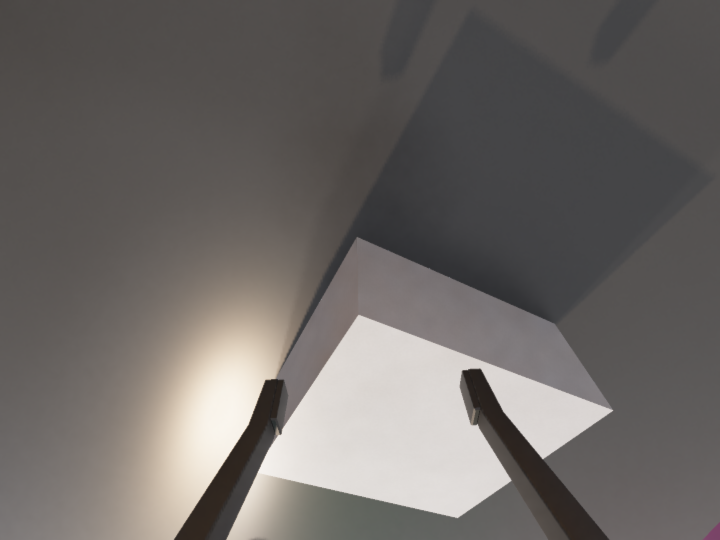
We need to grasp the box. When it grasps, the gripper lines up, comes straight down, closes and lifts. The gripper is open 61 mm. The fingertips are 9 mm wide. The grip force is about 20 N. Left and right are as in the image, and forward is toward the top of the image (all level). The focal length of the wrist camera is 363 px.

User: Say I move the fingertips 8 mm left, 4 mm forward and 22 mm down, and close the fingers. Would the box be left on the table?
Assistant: Yes

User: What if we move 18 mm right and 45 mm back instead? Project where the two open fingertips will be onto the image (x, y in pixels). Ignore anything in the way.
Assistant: (342, 455) and (487, 448)

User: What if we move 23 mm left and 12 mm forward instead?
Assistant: (212, 364) and (395, 355)

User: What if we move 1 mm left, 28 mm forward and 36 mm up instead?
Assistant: (243, 436) and (513, 423)

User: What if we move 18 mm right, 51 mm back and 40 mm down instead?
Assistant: (343, 387) and (460, 381)

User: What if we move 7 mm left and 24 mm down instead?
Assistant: (277, 338) and (428, 330)

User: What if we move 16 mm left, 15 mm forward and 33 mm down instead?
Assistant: (255, 295) and (406, 287)

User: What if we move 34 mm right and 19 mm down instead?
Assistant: (380, 346) and (536, 338)

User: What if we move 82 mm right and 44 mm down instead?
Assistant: (481, 304) and (616, 297)
